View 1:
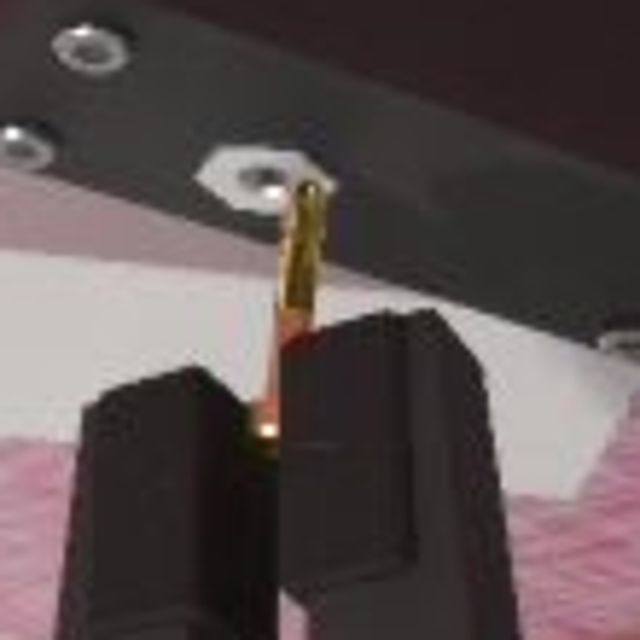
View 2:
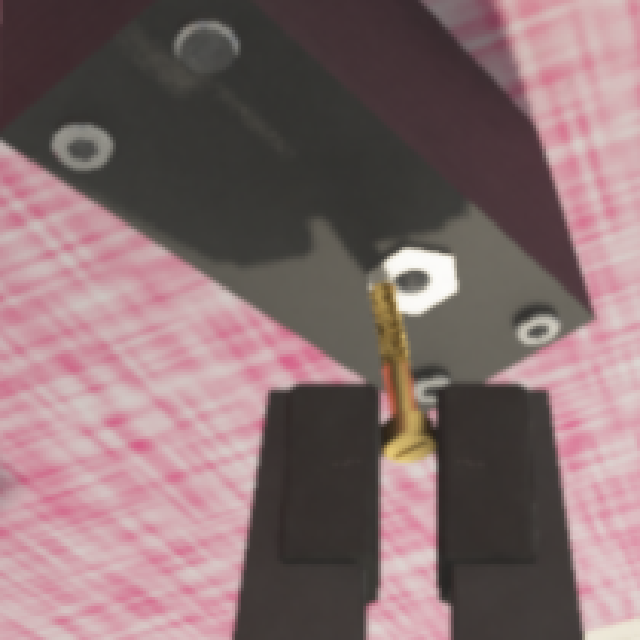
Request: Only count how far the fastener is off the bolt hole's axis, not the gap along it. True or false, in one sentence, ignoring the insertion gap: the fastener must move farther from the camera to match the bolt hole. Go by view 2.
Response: True, it must move farther from the camera.
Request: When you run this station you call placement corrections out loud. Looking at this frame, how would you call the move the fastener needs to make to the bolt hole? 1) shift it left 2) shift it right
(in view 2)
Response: 2
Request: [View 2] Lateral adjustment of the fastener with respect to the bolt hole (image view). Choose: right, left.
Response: Right
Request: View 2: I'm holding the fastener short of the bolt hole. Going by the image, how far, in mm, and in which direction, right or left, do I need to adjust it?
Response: 3.3 mm, right
